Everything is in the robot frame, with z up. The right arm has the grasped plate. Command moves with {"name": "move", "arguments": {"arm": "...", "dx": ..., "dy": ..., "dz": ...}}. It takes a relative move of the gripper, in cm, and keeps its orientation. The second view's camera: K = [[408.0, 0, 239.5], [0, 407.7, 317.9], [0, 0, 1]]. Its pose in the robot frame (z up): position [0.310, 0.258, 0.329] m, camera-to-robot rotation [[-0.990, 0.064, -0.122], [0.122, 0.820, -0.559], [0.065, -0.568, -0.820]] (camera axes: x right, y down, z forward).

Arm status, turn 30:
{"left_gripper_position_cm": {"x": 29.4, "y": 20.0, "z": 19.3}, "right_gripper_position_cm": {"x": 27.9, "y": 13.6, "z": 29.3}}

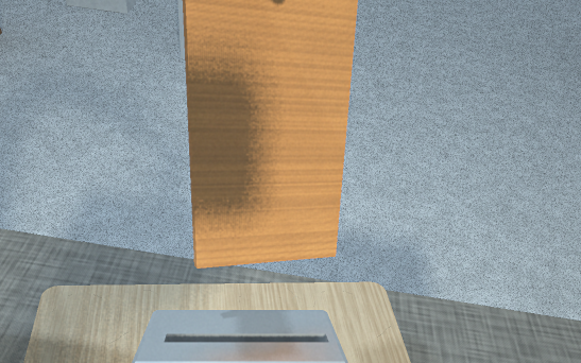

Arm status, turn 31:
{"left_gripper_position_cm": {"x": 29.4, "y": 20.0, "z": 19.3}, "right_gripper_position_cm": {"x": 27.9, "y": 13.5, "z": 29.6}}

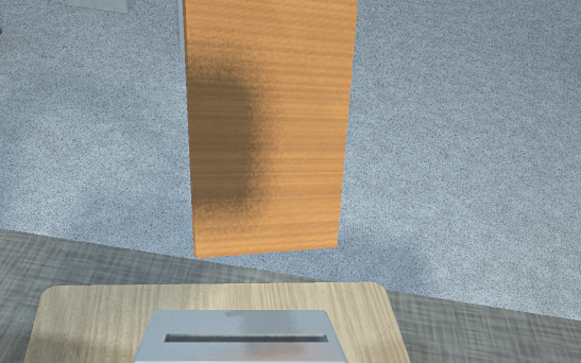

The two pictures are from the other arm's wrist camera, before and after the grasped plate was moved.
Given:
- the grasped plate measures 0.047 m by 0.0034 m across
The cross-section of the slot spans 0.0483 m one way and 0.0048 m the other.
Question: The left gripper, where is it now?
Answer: {"x": 29.4, "y": 20.0, "z": 19.3}
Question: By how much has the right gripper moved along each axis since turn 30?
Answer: {"x": 0.0, "y": -0.1, "z": 0.3}
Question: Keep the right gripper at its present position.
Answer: {"name": "move", "arguments": {"arm": "right", "dx": 0.0, "dy": 0.0, "dz": 0.0}}
